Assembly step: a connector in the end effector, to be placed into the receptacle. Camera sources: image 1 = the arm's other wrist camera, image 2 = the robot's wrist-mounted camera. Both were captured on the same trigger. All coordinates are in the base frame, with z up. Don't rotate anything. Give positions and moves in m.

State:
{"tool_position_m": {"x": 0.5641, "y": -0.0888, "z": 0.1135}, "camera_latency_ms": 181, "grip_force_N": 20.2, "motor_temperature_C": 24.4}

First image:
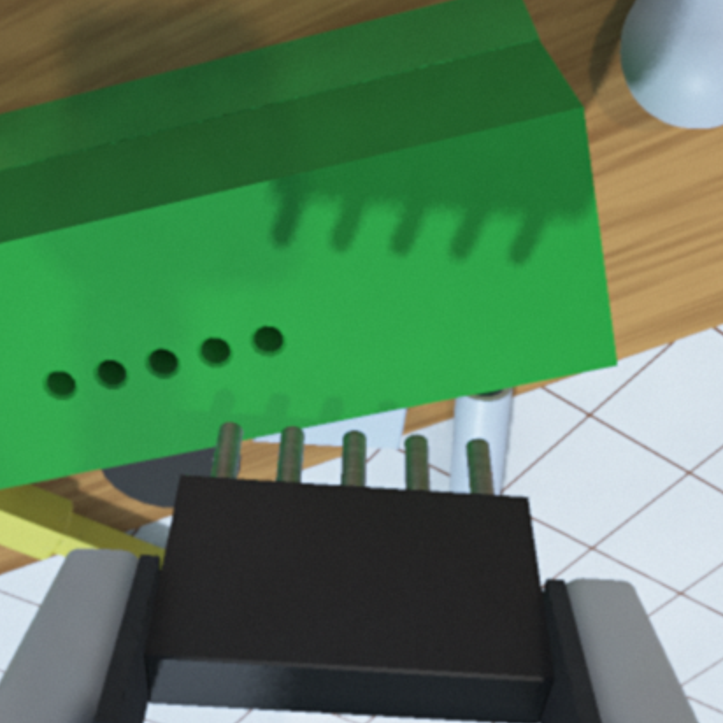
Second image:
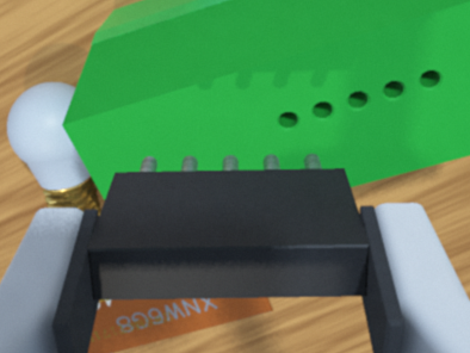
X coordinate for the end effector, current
0.5641 m

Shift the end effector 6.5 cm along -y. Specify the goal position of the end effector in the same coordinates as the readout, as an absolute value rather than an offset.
{"x": 0.5641, "y": -0.1538, "z": 0.1135}

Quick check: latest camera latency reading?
181 ms
